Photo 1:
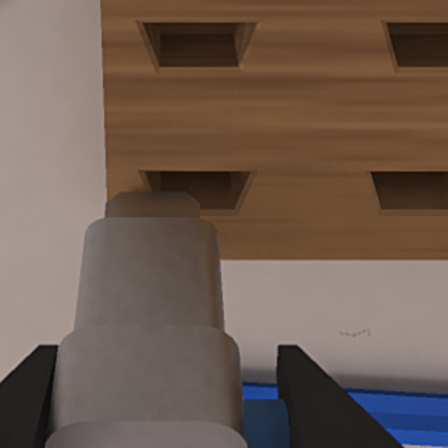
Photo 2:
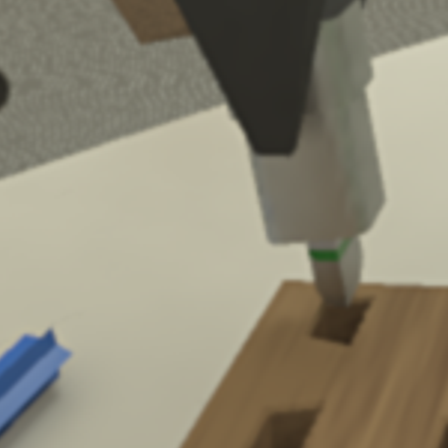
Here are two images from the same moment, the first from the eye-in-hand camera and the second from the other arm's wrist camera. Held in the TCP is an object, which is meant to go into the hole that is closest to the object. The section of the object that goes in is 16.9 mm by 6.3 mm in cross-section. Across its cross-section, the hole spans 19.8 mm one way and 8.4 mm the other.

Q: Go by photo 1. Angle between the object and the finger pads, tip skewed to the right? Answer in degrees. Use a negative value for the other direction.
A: 0

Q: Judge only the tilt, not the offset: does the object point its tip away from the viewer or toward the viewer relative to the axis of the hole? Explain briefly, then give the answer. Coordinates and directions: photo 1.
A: If it were straight, the object would be seen about 33° from end-on
It's seen about 41° from end-on
Its back end leans 41 - 33 = 8° away from the viewer, so its tip points toward the viewer
So: toward

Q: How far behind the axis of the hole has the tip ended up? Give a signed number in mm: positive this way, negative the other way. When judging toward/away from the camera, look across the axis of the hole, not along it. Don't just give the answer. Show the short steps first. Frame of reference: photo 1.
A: Photo 1: tip at x=153, y=201, hole at x=197, y=193
Photo 2: tip at x=342, y=294, hole at x=338, y=319
Let g be the gap along the axis, d the offset away from photo 1's camera, and s the offset to the right in photo 1
s ≈ -8.2 mm
In photo 1 it looks 1.1 mm out along the axis: 0.54 g + 0.84 d + 0.04 s = 1.1
In photo 2 it looks 4.6 mm out along the axis: 0.9 g + 0.1 d - 0.42 s = 4.6
Solving: g = 1.2 mm, d = 0.9 mm
So: 0.9
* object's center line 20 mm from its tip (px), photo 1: x=151, y=281
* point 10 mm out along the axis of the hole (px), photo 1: x=199, y=224
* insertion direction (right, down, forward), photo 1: [0.00, -0.40, 0.91]
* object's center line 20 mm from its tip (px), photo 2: x=323, y=197
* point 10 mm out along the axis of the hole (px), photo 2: x=335, y=270
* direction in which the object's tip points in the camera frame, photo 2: [0.18, 0.89, 0.42]
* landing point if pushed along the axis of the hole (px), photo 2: x=343, y=300
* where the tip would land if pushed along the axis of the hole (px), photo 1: x=153, y=197

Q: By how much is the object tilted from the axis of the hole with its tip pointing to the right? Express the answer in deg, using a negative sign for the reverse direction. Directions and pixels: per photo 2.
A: 7

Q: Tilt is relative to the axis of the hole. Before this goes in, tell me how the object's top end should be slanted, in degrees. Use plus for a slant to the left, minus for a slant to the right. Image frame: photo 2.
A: -7°
